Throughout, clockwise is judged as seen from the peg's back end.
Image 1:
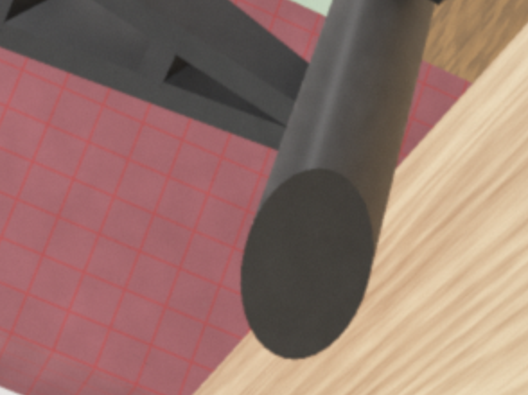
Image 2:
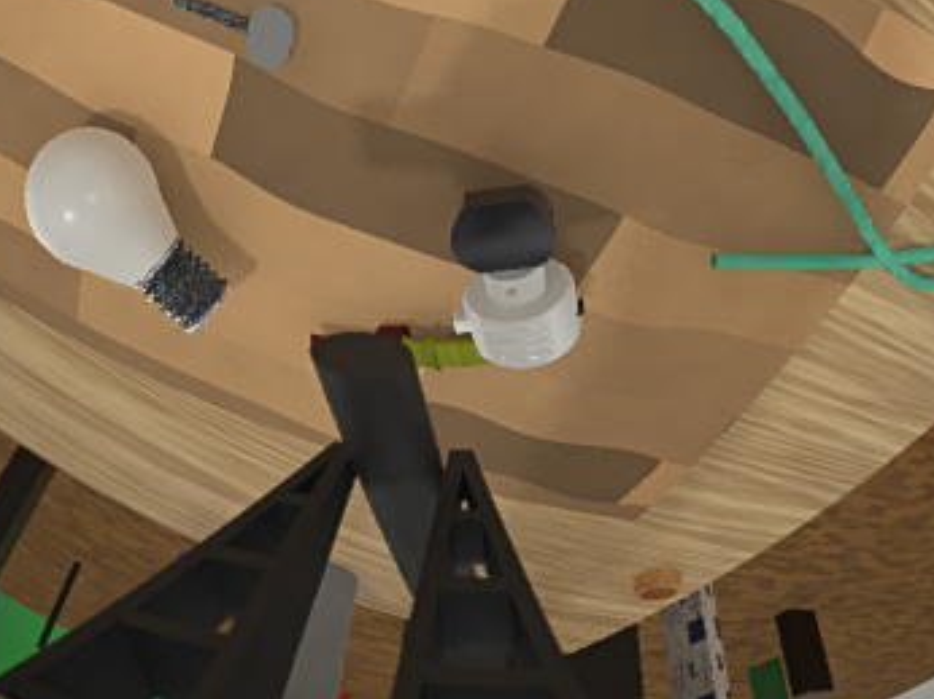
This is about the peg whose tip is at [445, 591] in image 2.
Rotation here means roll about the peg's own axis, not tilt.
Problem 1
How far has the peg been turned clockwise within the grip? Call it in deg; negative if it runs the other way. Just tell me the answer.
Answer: 13
